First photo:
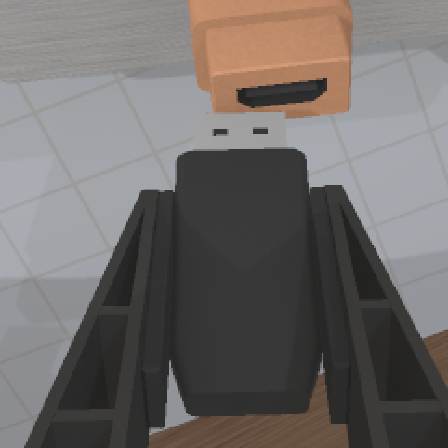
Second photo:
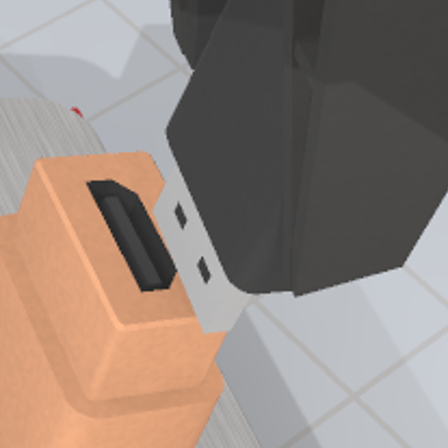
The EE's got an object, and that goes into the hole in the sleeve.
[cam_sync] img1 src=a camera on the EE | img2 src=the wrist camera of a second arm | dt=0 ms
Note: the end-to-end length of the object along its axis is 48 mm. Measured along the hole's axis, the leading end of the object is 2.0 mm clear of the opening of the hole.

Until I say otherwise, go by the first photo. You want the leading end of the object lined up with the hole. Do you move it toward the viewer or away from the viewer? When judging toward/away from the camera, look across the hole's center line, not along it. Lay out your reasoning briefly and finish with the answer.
The first photo: tip at (240, 121), hole at (282, 94)
The second photo: tip at (198, 270), hole at (135, 233)
Let g be the gap along the axis, d the offset away from the first photo's camera, and s the offset to the right in the first photo
s ≈ -7.2 mm
In the first photo it looks 2.9 mm out along the axis: 0.73 g + 0.69 d + 0.02 s = 2.9
In the second photo it looks 6.6 mm across the axis (right is positive): 0.73 d - 0.68 s = 6.6
Solving: g = 2.0 mm, d = 2.3 mm
Answer: toward

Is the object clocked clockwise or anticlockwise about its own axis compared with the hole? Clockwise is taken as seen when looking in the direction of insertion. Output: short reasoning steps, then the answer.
Across its tip, its midline runs from (195, 122) to (284, 120)
Matched to the hole, that would run from (195, 123) to (284, 119)
So it's rolled about 2° clockwise
Answer: clockwise

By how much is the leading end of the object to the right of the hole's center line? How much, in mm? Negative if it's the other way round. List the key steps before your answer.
Tip at (240, 121), hole at (282, 94)
Gap along the axis ≈ 2.0 mm
Pushed straight in, it lands at (238, 111)
Its miss has a component of 45.9 px to the left
Scale that way ≈ 6.34 px/mm
Offset = 45.9 / 6.34 = 7.2 mm
Answer: -7.2

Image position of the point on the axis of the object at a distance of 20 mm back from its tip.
(242, 223)

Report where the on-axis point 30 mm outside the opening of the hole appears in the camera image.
(312, 250)

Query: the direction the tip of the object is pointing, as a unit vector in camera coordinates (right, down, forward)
[-0.02, -0.73, 0.69]

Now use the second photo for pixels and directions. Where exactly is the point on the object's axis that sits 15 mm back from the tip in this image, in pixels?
(257, 162)

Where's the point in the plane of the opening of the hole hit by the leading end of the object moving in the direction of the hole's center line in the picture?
(191, 285)

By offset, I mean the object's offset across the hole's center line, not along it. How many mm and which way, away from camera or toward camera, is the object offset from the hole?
3.6 mm toward the camera.
